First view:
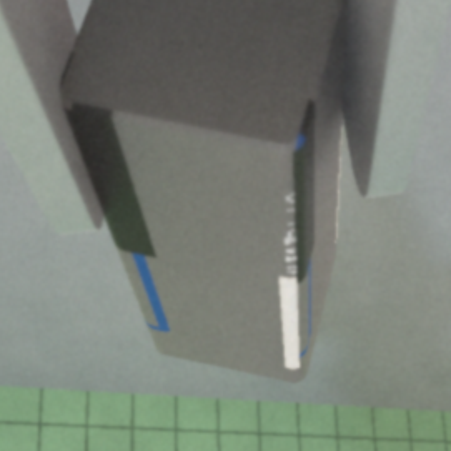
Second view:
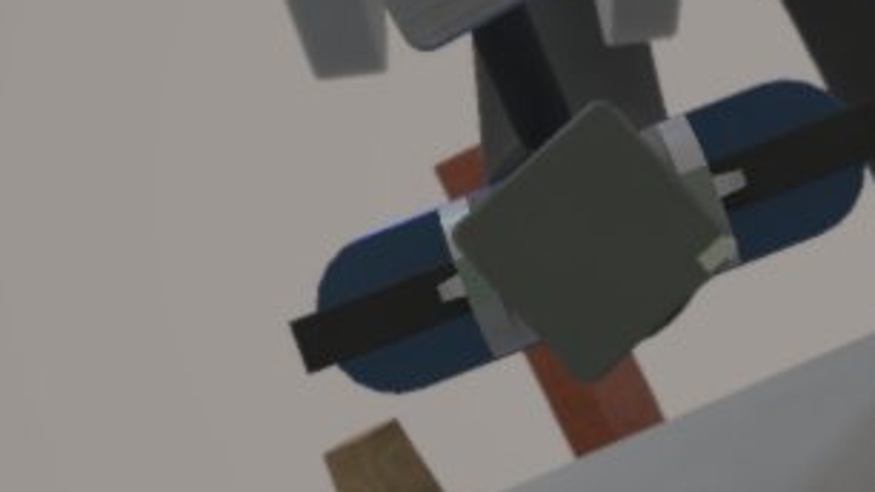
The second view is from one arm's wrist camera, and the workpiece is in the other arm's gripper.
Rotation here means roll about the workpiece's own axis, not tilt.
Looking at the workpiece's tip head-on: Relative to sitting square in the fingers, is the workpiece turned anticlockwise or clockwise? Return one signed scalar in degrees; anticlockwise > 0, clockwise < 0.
21.1
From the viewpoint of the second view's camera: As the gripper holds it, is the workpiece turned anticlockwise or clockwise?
Anticlockwise
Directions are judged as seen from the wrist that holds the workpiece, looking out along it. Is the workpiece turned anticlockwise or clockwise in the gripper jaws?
Clockwise
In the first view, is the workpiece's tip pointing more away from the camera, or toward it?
Away
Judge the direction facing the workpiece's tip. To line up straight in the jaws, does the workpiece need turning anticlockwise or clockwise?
Clockwise
